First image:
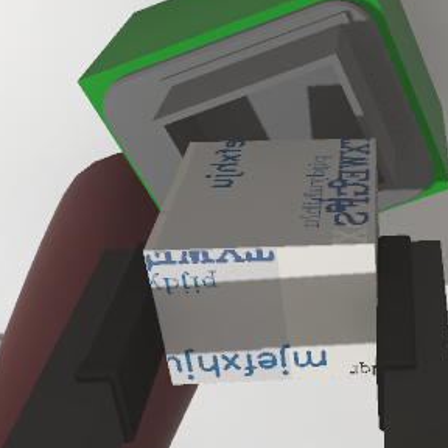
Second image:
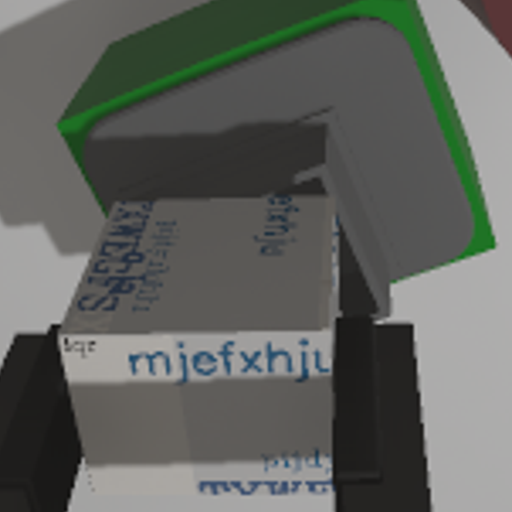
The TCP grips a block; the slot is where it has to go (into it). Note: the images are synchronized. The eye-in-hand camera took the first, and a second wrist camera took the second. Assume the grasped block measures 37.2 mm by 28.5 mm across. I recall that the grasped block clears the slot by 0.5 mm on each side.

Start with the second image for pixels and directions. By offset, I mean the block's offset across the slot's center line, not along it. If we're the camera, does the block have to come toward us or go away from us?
away from us
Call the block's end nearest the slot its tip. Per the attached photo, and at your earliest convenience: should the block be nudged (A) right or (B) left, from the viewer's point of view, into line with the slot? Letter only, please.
A
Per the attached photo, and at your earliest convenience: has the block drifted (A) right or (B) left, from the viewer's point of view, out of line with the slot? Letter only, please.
B
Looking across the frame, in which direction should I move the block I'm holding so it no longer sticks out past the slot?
To the right.
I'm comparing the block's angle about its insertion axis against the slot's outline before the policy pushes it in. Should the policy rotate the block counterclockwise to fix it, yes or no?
Yes.
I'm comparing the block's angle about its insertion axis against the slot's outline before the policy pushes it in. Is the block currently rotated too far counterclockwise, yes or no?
No.
